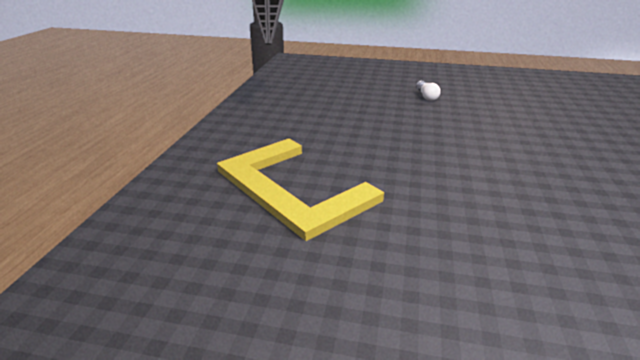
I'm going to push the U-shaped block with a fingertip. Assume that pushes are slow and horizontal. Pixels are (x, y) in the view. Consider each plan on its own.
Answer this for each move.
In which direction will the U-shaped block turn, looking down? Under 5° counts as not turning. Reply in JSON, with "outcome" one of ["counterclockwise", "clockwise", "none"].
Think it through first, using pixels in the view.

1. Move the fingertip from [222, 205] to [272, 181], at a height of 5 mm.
Center of mass: [286, 185]
Looking along the push, its line passes 16 mm left of the center of mass.
Pushing on the left turns it clockwise.
Answer: {"outcome": "clockwise"}

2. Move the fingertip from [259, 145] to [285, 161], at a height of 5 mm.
Center of mass: [286, 185]
Looking along the push, its line passes 32 mm left of the center of mass.
Pushing on the left turns it clockwise.
Answer: {"outcome": "clockwise"}

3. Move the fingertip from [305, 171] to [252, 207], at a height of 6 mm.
Center of mass: [286, 185]
Looking along the push, its line passes 1 mm left of the center of mass.
That leaves almost no lever to turn it.
Answer: {"outcome": "none"}
